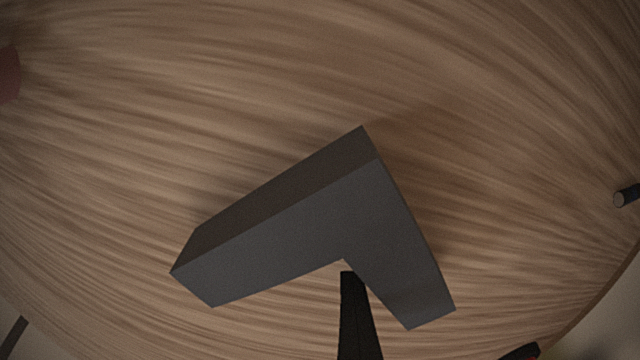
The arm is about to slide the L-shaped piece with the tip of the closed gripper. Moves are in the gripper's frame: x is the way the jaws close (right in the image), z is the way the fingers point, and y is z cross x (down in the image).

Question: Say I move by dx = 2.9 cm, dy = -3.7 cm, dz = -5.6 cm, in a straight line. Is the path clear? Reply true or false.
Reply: false
